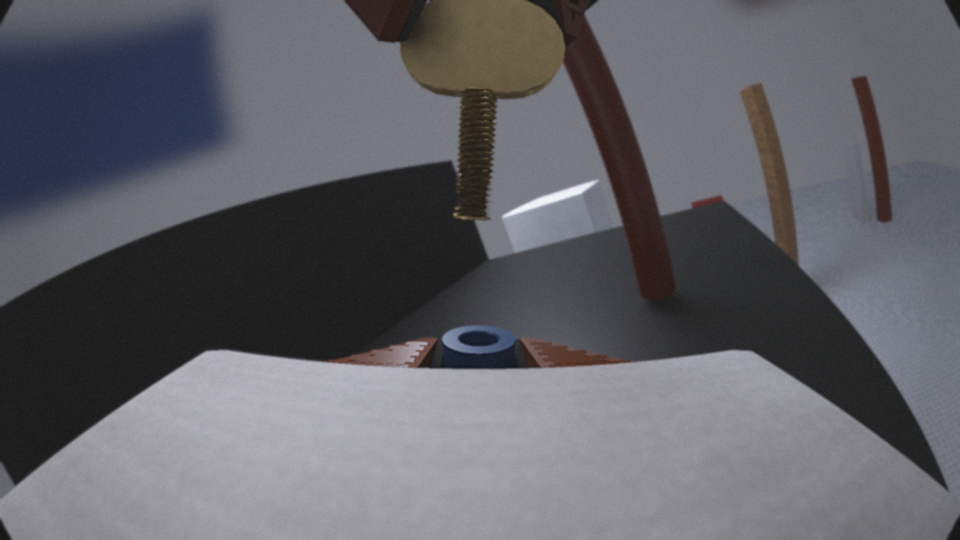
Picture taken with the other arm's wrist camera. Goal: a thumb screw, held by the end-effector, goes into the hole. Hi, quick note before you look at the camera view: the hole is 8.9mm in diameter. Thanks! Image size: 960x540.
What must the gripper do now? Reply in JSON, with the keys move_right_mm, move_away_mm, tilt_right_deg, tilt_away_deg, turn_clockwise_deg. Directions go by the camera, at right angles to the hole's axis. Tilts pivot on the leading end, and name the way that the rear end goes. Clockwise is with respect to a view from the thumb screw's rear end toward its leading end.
{"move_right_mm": 1.4, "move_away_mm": 0.5, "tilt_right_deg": -3, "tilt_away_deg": 0, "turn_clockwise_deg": 0}
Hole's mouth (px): (479, 338)
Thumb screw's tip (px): (472, 219)
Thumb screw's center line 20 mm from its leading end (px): (477, 125)
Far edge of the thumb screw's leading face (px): (472, 218)
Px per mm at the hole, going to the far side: 1.7
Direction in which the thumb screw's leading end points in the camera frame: [-0.05, 0.98, 0.20]
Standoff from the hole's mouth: 27 mm
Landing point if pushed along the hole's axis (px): (473, 338)
